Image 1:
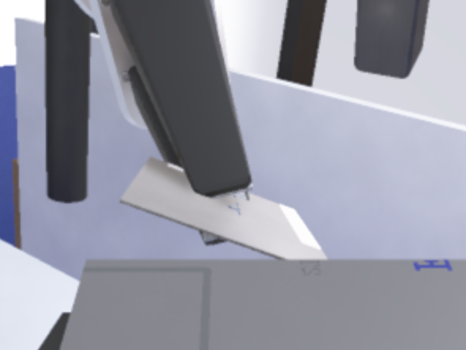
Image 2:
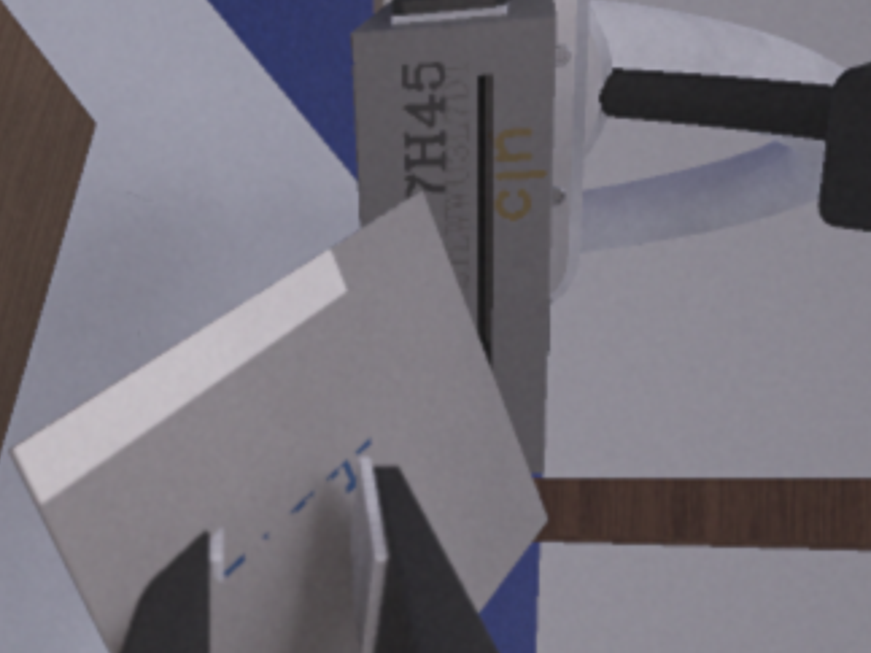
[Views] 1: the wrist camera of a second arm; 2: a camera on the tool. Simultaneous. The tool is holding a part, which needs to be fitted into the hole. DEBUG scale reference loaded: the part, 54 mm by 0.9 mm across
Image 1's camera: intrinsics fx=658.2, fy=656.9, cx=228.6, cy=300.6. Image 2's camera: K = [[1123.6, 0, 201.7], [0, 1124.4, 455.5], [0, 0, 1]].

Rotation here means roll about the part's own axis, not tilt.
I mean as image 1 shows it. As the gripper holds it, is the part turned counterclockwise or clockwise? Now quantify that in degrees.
clockwise, 29.1°
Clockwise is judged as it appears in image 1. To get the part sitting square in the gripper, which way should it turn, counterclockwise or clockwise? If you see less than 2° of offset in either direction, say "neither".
counterclockwise
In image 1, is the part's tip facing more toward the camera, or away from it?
toward
